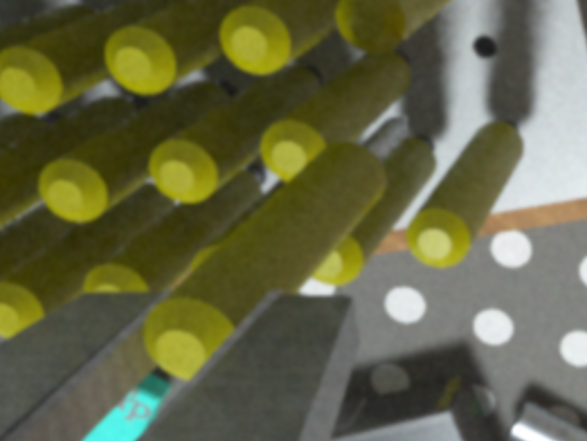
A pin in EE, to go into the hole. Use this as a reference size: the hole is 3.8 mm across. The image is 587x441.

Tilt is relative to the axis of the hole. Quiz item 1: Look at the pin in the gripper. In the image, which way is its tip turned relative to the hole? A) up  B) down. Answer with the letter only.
A
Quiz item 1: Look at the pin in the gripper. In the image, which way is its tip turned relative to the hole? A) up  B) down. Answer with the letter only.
A
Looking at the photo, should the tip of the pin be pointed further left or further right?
It should be pointed further left.
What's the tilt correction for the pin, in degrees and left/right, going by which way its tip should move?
2.4° left
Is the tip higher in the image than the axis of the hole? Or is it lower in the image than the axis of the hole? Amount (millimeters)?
0.3 mm lower
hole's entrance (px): [484, 47]
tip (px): [405, 117]
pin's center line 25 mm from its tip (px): [337, 187]
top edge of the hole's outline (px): [483, 35]
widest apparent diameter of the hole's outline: 25 px
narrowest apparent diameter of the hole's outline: 23 px
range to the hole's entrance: 20.7 cm
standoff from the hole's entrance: 39.6 mm
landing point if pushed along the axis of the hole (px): [470, 49]
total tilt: 3.2°
